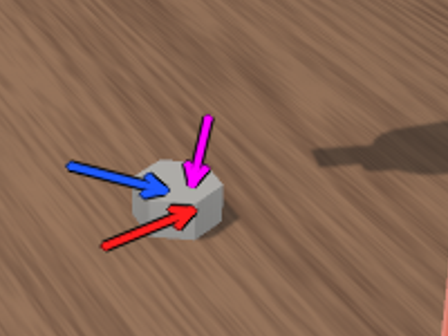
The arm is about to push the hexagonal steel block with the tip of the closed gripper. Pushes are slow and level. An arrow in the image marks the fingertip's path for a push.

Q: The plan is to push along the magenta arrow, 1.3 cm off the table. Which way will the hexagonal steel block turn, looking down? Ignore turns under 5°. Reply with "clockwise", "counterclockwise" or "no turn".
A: clockwise
